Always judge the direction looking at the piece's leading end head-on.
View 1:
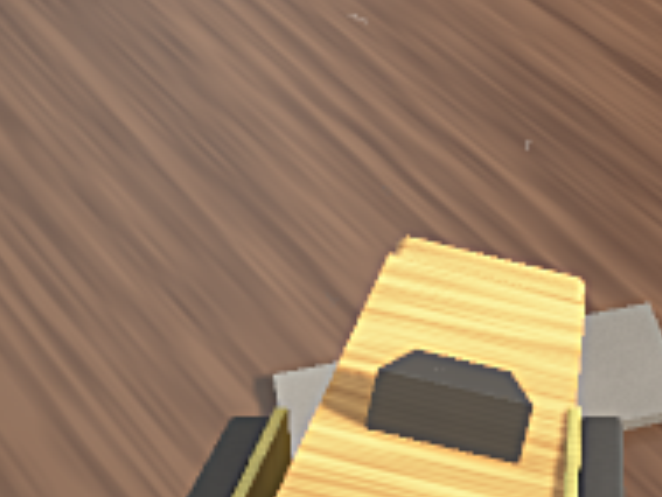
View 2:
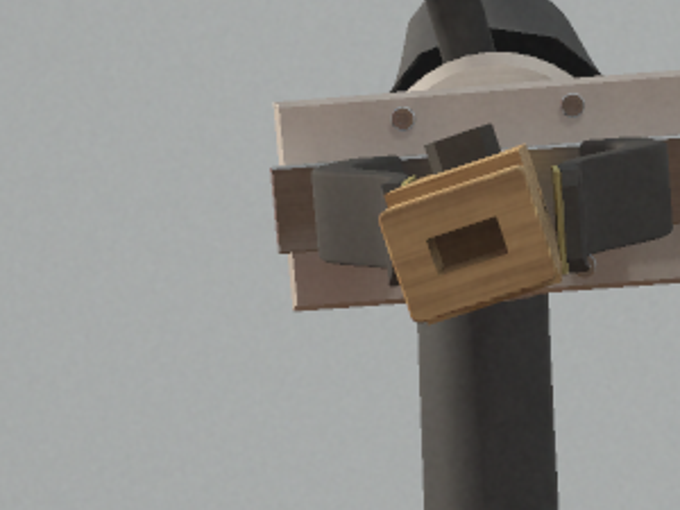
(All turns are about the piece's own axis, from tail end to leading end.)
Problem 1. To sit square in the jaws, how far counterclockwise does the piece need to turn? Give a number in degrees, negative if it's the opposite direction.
-14
